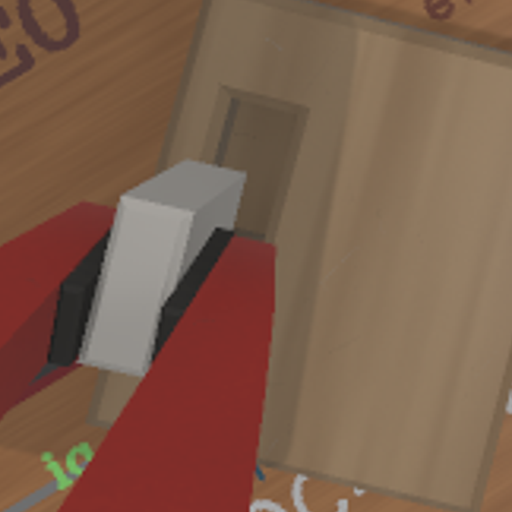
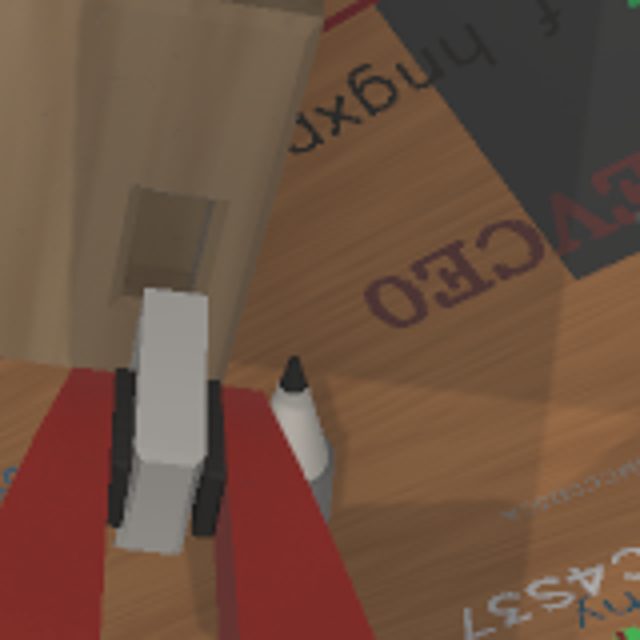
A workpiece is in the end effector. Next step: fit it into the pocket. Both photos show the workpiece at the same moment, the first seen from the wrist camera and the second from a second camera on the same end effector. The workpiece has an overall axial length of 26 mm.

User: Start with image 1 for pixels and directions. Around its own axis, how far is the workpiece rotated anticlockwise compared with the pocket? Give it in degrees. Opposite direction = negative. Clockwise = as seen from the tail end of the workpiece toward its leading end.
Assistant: 1
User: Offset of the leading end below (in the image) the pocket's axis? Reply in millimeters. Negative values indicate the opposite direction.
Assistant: 4.0
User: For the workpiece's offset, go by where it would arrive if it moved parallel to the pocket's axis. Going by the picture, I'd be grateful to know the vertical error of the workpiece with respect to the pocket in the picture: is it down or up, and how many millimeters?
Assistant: Down, 4.0 mm
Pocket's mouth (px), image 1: (244, 174)
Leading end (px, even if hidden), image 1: (201, 232)
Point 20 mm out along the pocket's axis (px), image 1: (208, 200)
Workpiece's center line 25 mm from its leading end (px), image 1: (137, 286)
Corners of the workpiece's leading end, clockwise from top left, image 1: (194, 167), (239, 177), (208, 298), (163, 288)
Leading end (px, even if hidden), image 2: (166, 336)
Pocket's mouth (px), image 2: (166, 257)
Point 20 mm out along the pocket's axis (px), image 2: (161, 365)
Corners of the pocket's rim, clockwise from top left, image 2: (141, 197), (215, 208), (189, 313), (120, 303)
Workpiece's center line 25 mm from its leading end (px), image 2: (158, 500)
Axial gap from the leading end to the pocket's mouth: 19.3 mm
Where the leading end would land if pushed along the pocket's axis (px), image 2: (170, 234)
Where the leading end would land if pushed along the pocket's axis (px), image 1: (236, 203)
